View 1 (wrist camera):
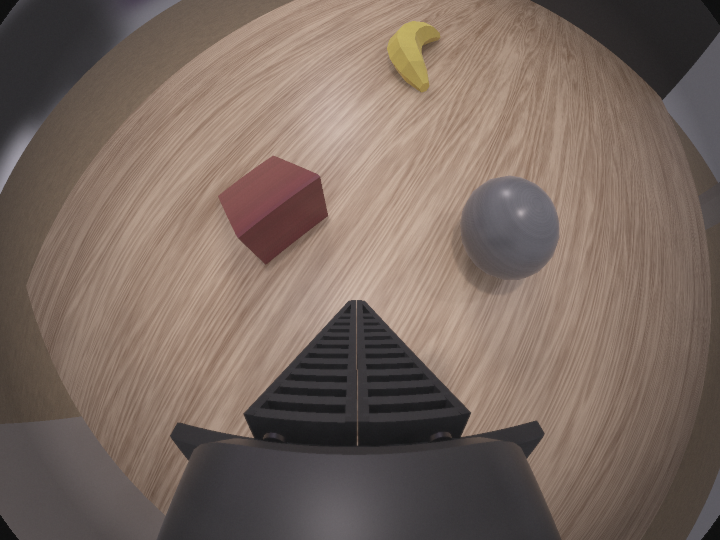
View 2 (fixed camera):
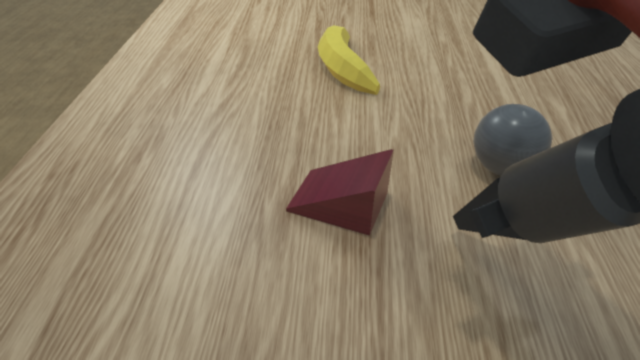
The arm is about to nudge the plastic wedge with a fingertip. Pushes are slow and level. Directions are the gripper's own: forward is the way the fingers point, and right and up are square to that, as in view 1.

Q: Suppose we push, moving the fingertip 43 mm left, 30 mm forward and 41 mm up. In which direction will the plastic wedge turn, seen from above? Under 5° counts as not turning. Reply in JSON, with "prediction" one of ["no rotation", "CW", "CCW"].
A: {"prediction": "no rotation"}

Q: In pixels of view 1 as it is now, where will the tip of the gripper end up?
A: [278, 216]
